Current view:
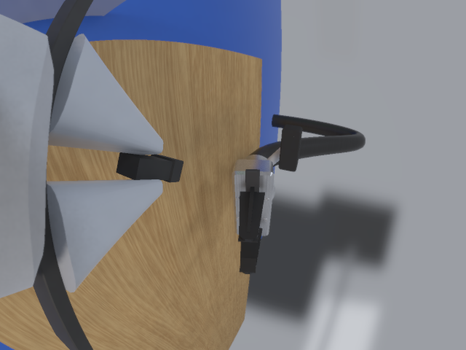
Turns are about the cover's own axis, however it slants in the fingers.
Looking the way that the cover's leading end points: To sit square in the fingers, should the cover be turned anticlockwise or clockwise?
anticlockwise
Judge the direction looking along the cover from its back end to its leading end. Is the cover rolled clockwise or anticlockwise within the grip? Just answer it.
clockwise
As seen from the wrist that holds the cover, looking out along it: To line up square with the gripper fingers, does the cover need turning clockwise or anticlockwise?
anticlockwise
